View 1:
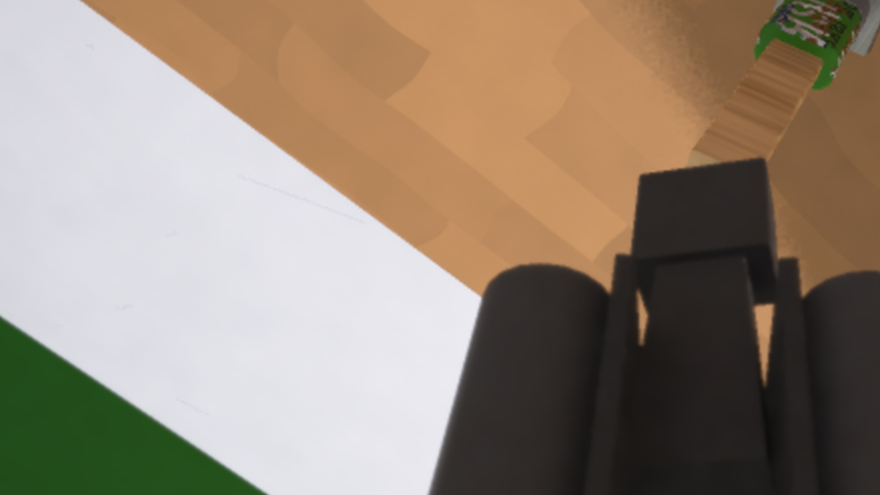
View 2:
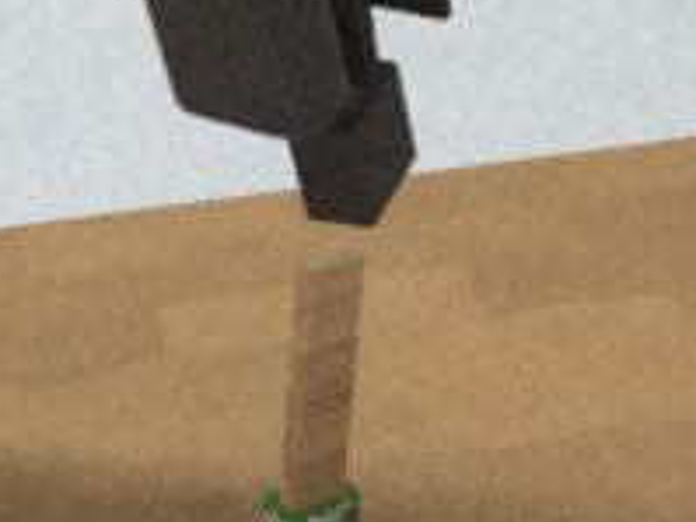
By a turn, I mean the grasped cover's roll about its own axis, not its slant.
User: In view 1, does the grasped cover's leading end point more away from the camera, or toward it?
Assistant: away
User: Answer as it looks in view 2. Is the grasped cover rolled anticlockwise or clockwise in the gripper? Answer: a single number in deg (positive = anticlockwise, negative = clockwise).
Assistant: 11
